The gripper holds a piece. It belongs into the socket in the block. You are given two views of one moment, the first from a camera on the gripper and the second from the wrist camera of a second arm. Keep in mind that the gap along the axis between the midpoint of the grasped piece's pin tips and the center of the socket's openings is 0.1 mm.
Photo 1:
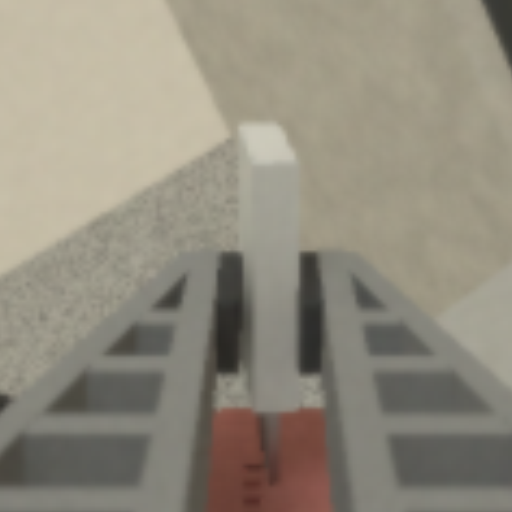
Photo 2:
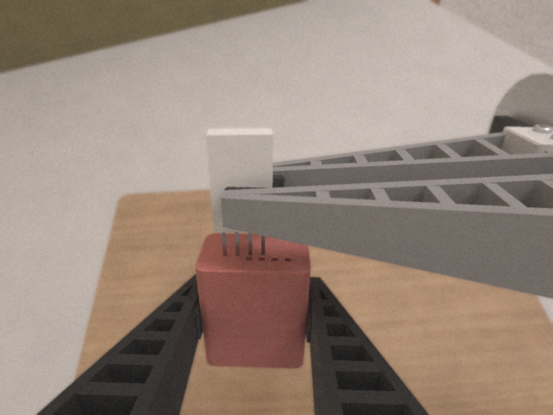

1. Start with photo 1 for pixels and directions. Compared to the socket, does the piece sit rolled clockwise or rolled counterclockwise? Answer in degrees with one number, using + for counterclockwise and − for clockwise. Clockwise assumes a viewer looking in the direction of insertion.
6
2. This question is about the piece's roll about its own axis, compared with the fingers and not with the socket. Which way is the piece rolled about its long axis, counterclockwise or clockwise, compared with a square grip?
Counterclockwise
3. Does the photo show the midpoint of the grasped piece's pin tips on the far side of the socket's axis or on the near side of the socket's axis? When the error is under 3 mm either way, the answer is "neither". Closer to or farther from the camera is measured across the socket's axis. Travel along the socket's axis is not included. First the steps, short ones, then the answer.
Photo 1: leading end at [267, 457], socket at [253, 491]
Photo 2: leading end at [244, 254], socket at [268, 258]
Let g be the gap along the axis, d the offset away from photo 1's camera, and s the offset to the right in photo 1
s ≈ 1.5 mm
In photo 1 it looks 3.5 mm out along the axis: 0.87 g + 0.49 d = 3.5
In photo 2 it looks -6.8 mm across the axis (right is positive): -1.0 d + 0.03 s = -6.8
Solving: g = 0.2 mm, d = 6.8 mm
Final answer: Far side
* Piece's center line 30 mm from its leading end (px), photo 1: [267, 186]
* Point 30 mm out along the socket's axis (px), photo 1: [252, 208]
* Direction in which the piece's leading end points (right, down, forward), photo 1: [0.00, 0.98, 0.21]
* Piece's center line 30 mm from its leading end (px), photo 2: [240, 150]
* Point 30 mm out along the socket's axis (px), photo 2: [269, 154]
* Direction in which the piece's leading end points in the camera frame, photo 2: [-0.02, 0.88, 0.47]
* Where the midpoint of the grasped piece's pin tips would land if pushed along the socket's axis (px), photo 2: [244, 254]
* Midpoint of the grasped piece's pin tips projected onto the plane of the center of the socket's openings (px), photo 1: [267, 458]
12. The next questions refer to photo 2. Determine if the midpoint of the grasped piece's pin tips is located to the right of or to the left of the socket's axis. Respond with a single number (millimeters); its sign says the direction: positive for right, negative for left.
-6.7
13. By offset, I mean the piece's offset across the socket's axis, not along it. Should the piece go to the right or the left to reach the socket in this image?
The right
